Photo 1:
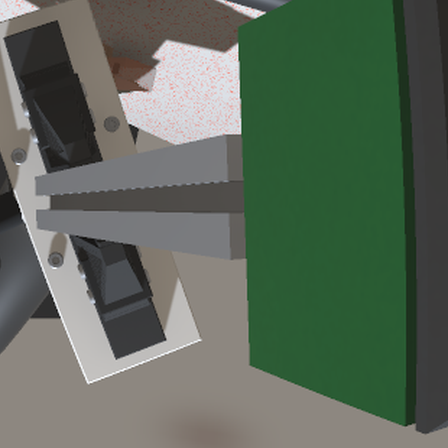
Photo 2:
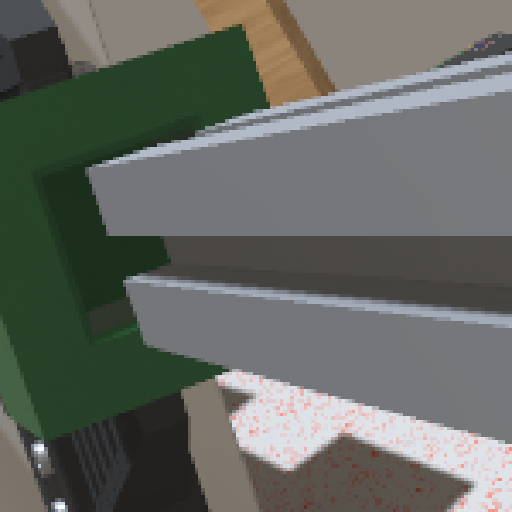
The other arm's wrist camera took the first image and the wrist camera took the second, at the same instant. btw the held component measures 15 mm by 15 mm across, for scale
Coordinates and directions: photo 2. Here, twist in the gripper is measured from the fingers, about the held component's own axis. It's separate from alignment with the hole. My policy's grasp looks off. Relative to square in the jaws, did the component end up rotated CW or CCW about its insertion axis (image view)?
CCW
